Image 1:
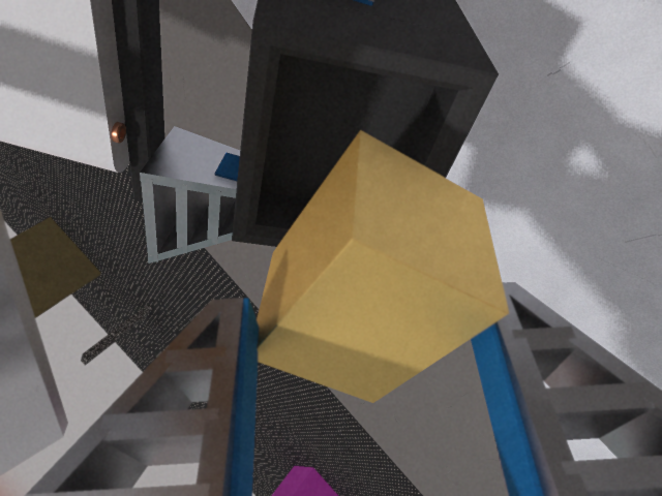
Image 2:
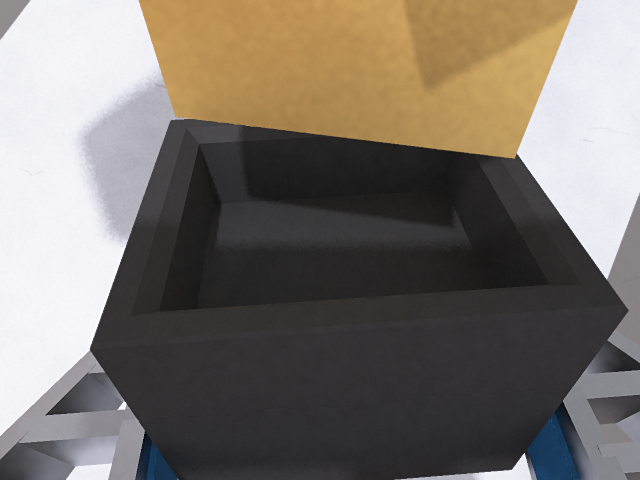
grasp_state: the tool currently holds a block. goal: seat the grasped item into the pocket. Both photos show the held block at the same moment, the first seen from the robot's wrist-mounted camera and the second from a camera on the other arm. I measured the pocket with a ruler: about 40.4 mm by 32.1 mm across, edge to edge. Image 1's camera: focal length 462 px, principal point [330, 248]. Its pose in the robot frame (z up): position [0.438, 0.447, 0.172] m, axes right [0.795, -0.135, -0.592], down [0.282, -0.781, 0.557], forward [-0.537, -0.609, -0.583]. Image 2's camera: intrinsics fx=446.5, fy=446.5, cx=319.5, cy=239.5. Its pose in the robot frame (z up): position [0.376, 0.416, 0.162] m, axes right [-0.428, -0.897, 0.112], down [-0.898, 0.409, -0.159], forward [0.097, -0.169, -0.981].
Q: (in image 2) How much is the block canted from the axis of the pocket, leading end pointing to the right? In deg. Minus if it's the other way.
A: -1
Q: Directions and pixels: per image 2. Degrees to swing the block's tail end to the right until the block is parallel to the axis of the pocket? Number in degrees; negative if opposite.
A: -1
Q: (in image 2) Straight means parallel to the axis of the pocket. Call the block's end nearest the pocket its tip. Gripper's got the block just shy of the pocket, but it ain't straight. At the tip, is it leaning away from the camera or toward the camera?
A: Away
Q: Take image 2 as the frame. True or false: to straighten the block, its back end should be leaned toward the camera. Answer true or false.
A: false
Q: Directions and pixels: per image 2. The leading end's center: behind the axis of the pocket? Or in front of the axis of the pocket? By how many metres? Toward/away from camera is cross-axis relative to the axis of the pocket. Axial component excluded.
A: Behind, 0.005 m
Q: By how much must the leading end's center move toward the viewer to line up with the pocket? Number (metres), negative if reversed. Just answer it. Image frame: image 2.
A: 0.005
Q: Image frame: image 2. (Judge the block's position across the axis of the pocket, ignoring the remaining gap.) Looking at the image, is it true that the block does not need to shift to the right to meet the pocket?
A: Yes
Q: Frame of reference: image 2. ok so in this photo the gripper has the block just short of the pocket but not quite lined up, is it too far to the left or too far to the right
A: too far to the right
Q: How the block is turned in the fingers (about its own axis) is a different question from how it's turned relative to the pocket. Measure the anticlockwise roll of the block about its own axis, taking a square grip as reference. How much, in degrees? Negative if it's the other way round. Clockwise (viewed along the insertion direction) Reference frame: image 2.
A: -32
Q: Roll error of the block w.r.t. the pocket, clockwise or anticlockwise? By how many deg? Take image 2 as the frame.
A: Clockwise, 17 deg
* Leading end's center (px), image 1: [369, 227]
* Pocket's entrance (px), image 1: [345, 171]
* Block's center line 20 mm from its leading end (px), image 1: [366, 313]
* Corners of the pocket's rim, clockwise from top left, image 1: [279, 58], [460, 95], [390, 248], [254, 230]
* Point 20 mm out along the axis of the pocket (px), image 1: [350, 243]
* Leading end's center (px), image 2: [356, 70]
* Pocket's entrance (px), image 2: [341, 189]
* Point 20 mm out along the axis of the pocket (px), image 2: [343, 20]
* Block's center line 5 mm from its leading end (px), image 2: [358, 26]
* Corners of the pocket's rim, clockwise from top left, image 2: [196, 133], [461, 118], [555, 272], [153, 300]
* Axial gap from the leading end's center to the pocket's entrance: 0.013 m
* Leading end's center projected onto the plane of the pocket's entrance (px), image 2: [353, 167]
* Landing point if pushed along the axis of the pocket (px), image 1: [364, 182]
